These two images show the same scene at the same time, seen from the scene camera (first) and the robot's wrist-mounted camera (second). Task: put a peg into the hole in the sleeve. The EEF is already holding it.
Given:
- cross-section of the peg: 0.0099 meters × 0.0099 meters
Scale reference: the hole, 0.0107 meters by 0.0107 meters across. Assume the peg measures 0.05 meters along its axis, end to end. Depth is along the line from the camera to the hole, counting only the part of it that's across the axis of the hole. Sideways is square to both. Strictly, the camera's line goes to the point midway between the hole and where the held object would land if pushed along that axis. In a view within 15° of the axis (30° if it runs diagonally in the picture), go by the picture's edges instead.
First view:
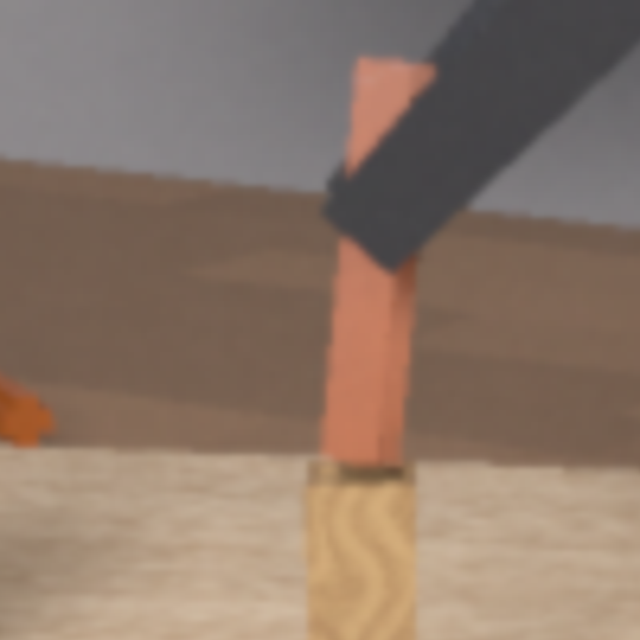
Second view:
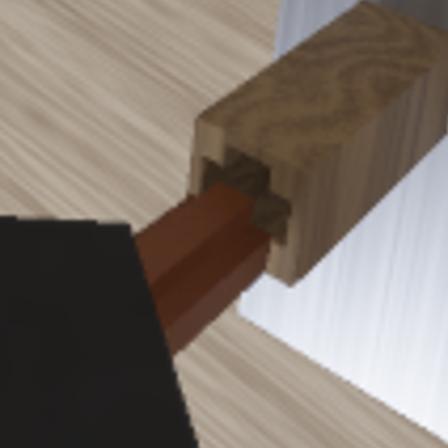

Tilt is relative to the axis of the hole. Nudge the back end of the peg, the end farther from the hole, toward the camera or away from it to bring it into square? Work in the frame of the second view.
Away from it
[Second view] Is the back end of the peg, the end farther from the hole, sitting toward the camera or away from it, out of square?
Toward the camera
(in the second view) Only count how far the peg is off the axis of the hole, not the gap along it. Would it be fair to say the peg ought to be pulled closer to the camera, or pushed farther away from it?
pulled
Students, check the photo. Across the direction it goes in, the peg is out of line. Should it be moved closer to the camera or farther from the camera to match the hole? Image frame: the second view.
Closer
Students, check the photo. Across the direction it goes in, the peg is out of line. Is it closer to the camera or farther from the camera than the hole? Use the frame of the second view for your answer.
Farther
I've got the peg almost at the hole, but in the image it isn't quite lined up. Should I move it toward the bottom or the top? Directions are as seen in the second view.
top
